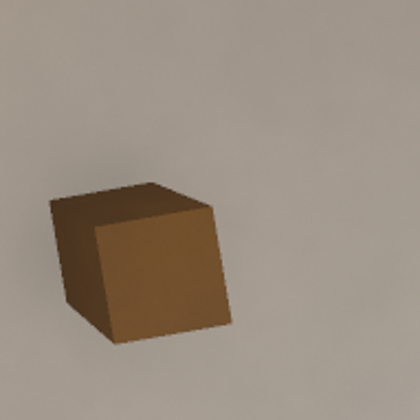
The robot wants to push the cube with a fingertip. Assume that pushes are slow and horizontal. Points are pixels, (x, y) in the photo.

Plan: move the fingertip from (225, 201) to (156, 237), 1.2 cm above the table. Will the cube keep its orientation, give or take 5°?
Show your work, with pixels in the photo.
In the photo, it goes mostly left.
The center of mass is at (134, 258). Projected to the push's height, it's at (125, 252).
The push's line passes through the center of mass.
Pushing left, through the center of mass, slides it with almost no turn.
Answer: Yes.
